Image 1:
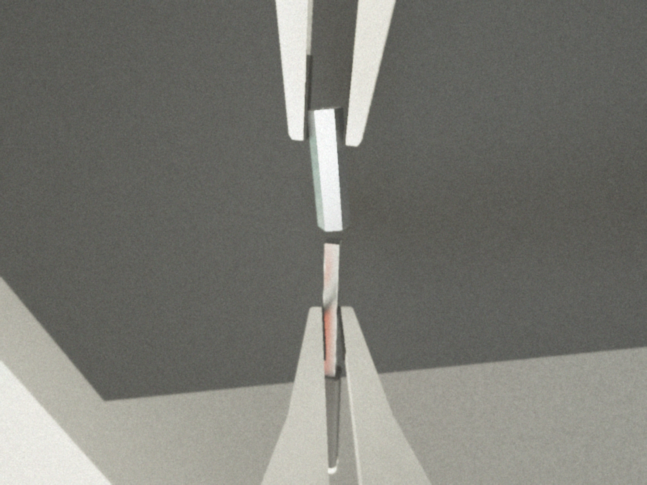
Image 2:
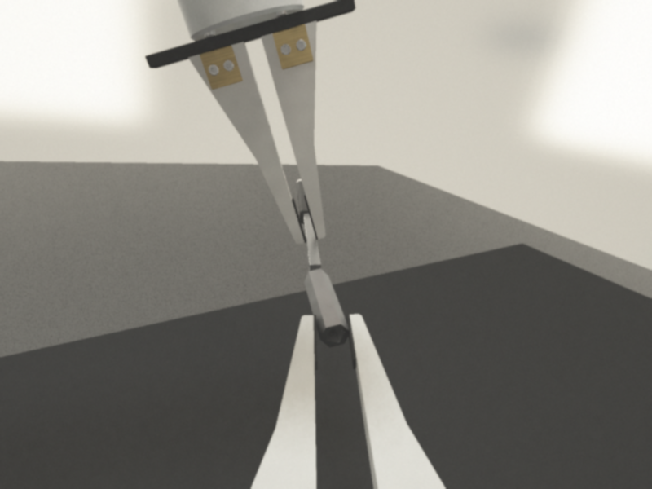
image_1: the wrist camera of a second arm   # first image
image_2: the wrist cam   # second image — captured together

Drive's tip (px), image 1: (333, 241)
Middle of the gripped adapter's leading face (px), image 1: (334, 225)
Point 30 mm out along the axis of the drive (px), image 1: (334, 173)
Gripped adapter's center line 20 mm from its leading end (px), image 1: (330, 180)
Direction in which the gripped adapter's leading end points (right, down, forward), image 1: [0.09, 0.90, 0.42]
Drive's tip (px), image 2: (315, 269)
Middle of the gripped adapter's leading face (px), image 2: (316, 278)
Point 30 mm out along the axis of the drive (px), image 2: (319, 300)
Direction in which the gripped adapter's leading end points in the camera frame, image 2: [-0.18, -0.46, 0.87]
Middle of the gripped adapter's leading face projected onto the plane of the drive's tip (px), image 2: (315, 272)
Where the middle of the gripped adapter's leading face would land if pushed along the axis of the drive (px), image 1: (333, 239)
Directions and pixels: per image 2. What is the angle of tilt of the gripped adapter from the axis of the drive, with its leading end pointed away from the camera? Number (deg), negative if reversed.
-1
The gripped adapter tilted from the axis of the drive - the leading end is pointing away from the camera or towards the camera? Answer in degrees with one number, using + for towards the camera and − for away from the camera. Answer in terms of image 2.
+1
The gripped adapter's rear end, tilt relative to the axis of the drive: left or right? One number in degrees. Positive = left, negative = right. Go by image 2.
-6
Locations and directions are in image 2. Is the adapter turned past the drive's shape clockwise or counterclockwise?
clockwise
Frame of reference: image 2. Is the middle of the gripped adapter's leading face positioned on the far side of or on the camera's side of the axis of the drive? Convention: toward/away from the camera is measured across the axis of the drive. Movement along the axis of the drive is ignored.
Far side
